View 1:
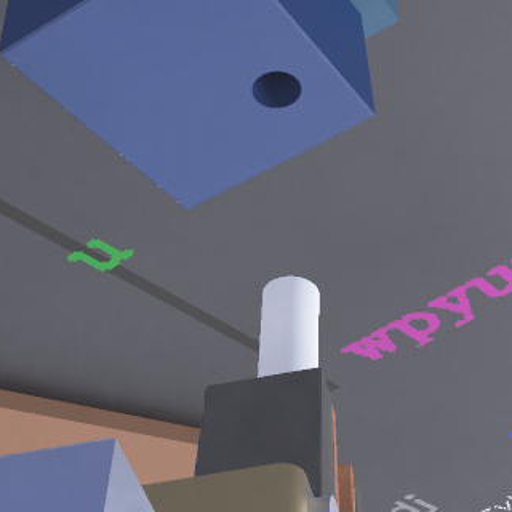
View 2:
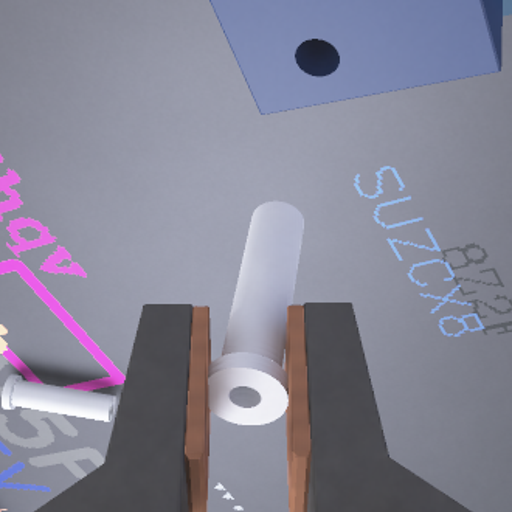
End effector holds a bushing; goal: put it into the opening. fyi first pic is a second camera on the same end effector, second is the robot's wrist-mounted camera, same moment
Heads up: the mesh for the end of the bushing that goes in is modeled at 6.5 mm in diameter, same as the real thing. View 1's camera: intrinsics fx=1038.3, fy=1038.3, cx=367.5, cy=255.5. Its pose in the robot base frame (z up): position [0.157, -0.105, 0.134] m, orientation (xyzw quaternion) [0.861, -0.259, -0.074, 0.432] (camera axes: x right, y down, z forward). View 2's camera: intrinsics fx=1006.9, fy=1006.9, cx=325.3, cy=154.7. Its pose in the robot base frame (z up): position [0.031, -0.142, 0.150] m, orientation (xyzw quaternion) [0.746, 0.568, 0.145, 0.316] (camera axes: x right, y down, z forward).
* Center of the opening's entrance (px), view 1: (276, 90)
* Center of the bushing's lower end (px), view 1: (290, 294)
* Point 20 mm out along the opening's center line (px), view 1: (283, 199)
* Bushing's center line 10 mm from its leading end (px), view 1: (288, 365)
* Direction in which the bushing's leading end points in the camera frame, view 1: [-0.02, -0.76, 0.65]
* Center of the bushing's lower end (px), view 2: (278, 221)
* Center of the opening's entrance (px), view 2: (317, 58)
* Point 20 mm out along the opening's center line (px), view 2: (294, 142)
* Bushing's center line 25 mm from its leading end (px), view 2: (248, 379)
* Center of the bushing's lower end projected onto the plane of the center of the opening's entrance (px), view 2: (320, 60)
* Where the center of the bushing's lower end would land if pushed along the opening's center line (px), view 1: (278, 87)
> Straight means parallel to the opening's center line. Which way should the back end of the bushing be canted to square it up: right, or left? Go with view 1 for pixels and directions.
It should be canted right.
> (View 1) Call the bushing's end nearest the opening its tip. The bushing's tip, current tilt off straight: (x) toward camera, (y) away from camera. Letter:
y
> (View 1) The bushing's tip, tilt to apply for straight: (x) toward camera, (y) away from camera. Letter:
x
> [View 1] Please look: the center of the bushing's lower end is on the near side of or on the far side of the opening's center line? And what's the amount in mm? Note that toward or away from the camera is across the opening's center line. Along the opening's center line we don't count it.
Near side, 0.5 mm
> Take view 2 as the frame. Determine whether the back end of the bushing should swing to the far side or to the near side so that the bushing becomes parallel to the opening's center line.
Far side
